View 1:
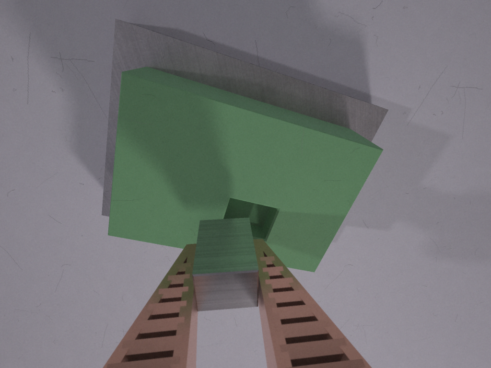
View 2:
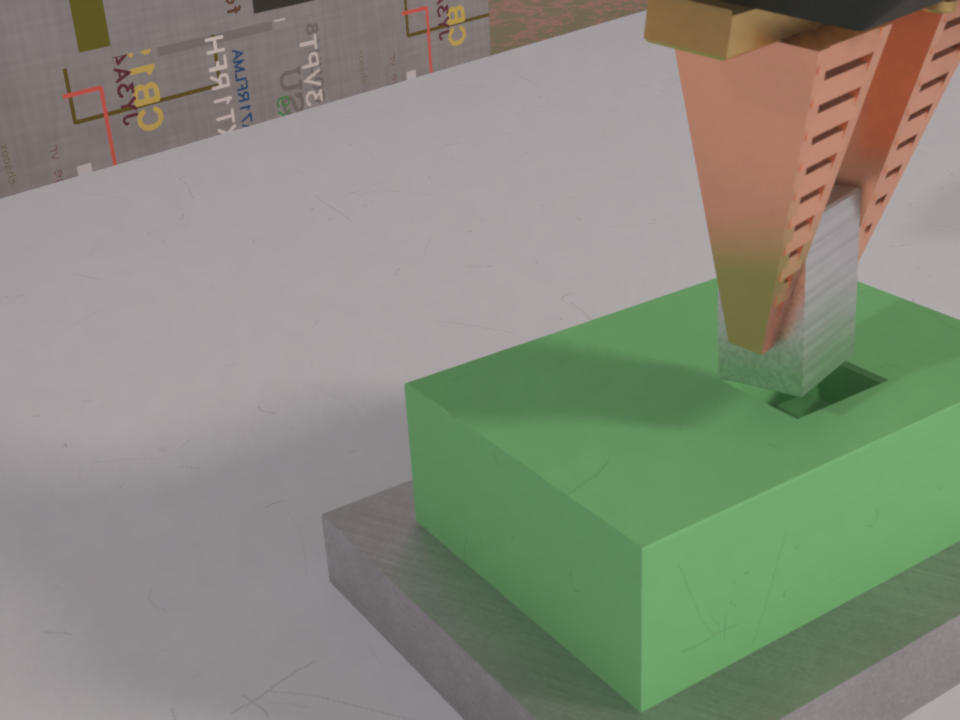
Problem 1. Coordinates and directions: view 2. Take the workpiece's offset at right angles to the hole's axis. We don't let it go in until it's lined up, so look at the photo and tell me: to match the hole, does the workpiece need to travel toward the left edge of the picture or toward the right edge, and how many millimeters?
Toward the right edge, 3 mm

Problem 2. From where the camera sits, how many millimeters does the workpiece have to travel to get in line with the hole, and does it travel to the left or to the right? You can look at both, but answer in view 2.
3 mm, to the right

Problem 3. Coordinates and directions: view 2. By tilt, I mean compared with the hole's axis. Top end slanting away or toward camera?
away

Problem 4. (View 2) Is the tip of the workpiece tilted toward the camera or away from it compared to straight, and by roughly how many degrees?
Toward the camera, 2°

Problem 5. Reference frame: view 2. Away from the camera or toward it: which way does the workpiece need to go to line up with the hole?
away

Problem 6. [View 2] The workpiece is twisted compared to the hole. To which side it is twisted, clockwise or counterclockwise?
Counterclockwise

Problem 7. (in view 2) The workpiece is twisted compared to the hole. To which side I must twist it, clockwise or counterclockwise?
Clockwise

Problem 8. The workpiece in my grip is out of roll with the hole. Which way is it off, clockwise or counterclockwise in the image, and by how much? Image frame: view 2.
Counterclockwise, by 17°.

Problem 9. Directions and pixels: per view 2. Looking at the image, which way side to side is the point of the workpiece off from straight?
Right
